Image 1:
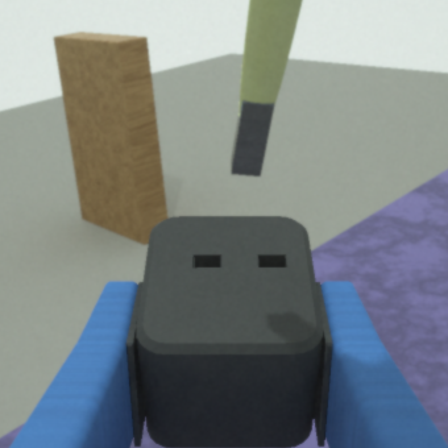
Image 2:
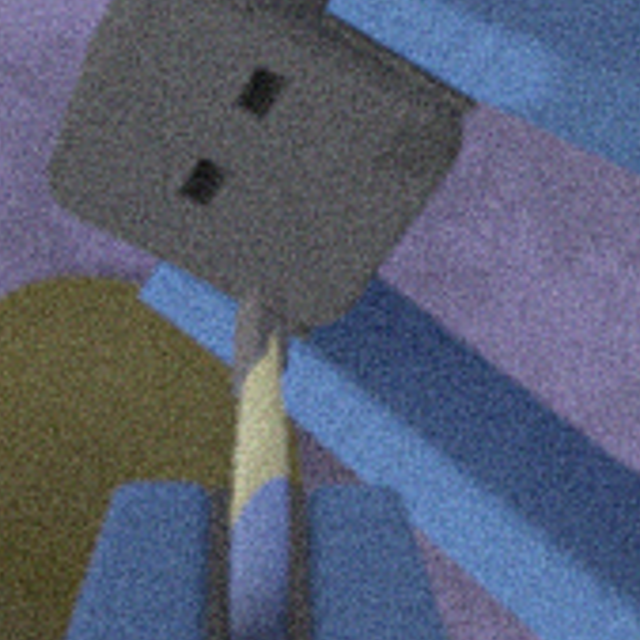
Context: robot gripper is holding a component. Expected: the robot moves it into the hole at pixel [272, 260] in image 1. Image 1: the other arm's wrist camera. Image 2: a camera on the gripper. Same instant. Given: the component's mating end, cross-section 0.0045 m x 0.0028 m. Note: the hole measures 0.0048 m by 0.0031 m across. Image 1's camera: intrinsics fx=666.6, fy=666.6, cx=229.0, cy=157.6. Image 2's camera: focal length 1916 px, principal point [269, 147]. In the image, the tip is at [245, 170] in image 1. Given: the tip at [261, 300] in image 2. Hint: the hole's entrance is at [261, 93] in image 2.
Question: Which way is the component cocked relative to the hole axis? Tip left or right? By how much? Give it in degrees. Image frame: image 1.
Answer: 8 deg left
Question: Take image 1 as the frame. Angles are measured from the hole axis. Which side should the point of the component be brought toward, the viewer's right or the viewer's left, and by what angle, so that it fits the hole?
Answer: The viewer's right, 8°
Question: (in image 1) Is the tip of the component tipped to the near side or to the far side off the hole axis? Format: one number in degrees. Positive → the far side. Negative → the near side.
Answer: 0
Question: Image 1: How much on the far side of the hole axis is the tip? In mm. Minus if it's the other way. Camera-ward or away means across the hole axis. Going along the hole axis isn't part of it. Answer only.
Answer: -5.2
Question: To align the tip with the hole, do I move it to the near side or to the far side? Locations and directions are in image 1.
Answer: Far side
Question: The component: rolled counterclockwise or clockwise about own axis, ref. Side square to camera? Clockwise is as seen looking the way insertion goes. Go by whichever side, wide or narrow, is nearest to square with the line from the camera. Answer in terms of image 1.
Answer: Counterclockwise
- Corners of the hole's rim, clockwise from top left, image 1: [258, 254], [285, 254], [286, 266], [259, 266]
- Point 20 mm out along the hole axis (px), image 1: [276, 167]
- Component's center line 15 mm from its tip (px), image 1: [260, 83]
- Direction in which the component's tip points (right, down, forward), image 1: [-0.13, 0.82, 0.56]
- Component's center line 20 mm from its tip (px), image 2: [260, 433]
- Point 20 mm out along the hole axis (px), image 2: [242, 212]
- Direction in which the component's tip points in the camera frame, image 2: [0.00, -0.42, 0.91]
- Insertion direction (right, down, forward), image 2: [0.08, -0.52, 0.85]
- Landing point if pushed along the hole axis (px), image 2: [280, 157]
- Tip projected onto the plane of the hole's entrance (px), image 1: [243, 280]
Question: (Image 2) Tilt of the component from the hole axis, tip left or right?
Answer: Left
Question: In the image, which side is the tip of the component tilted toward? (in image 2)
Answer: Left
